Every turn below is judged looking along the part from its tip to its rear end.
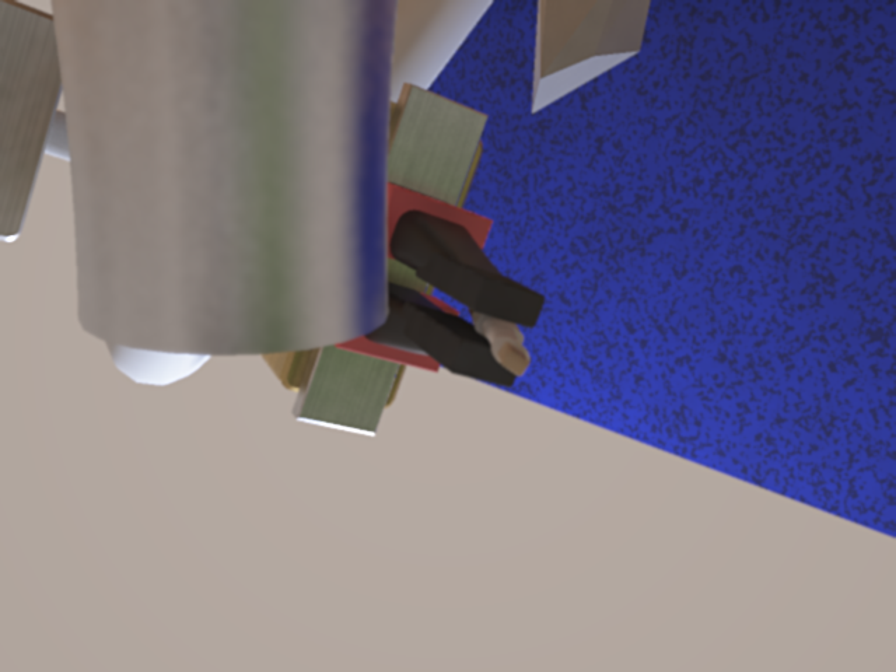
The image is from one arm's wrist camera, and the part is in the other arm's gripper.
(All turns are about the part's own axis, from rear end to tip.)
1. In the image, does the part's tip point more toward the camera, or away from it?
toward

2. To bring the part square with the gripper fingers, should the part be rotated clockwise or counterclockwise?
counterclockwise
